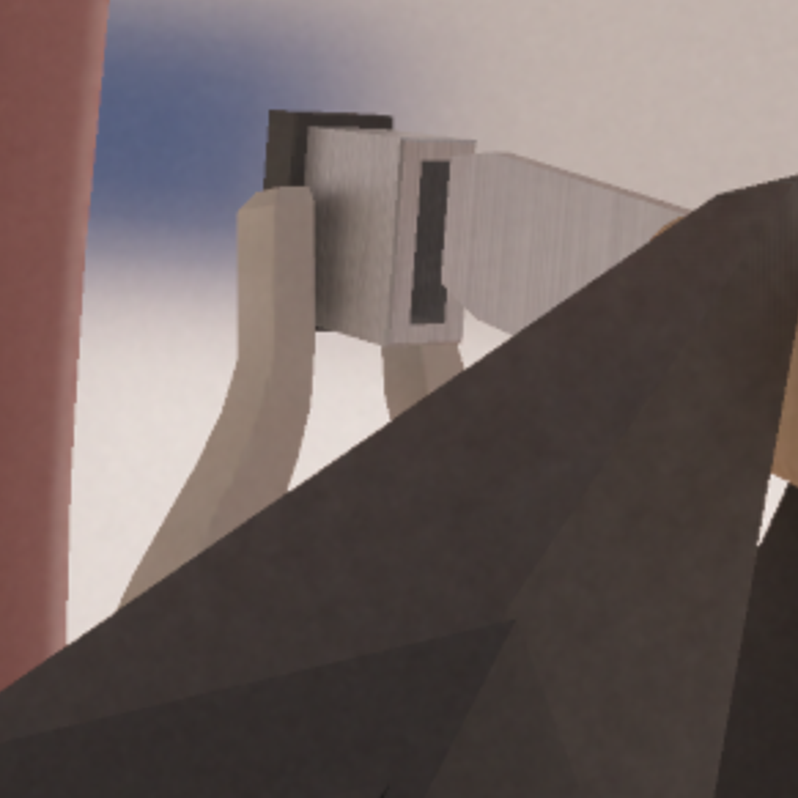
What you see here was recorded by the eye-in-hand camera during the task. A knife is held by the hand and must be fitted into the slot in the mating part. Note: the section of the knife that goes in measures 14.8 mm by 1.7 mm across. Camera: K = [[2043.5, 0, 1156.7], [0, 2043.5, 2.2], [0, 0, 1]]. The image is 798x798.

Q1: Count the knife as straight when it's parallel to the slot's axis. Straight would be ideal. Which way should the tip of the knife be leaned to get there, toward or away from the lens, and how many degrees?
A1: Away from the lens, 3°
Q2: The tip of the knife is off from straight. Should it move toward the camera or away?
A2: away
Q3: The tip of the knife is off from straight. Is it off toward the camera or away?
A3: toward
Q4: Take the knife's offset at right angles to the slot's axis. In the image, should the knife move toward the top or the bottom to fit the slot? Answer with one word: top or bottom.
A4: bottom
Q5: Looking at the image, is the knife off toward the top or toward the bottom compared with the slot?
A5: It's off toward the top of the image.
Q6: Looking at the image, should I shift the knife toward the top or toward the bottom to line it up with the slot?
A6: Shift it toward the bottom of the image.
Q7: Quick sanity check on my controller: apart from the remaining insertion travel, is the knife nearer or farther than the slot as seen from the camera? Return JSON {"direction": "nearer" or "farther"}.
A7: {"direction": "nearer"}
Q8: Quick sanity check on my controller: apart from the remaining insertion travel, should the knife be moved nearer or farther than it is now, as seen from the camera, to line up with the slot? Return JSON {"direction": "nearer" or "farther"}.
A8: {"direction": "farther"}
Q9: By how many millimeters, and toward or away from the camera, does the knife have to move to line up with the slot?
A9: 11.4 mm away from the camera.
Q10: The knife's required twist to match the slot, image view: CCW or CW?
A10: CW
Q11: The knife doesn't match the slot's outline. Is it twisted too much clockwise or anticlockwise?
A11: anticlockwise
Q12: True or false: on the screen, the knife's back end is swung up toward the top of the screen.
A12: False
